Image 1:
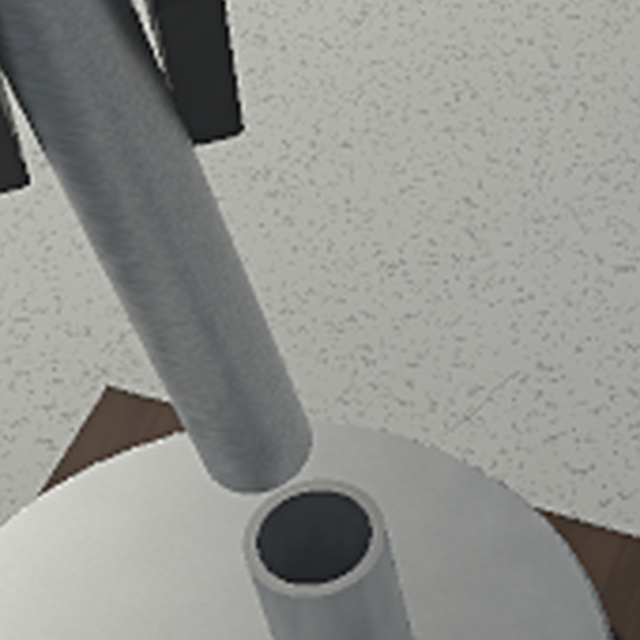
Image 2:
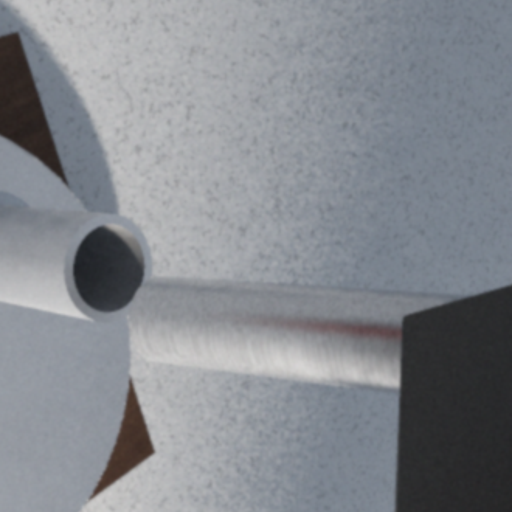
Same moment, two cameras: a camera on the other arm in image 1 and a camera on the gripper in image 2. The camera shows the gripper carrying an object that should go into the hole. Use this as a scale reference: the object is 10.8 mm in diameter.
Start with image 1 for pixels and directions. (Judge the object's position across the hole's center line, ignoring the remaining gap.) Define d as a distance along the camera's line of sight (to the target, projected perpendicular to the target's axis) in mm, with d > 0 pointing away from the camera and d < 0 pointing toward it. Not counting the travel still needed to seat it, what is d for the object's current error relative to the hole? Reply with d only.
4.7

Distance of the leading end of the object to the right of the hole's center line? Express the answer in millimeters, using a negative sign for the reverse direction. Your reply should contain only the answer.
-2.7

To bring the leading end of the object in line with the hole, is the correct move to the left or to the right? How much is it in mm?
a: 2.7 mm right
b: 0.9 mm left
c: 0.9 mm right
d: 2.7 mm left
a

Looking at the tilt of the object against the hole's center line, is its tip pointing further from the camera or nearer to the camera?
further

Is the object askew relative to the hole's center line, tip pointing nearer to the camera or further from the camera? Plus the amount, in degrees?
further, 6°

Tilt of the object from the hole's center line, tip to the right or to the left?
right
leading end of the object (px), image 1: (257, 444)
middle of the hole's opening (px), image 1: (314, 537)
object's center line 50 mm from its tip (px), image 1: (88, 81)
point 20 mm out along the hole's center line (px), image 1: (274, 403)
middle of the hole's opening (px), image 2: (110, 268)
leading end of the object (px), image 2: (159, 319)
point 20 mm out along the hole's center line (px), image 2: (216, 284)
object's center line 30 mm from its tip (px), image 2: (367, 339)
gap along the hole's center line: 9.9 mm
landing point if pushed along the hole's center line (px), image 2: (110, 309)
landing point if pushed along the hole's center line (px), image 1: (277, 509)

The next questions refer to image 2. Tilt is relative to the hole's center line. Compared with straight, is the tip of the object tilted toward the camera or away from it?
The tip is tilted 6° toward the camera.

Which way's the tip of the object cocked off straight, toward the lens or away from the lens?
Toward
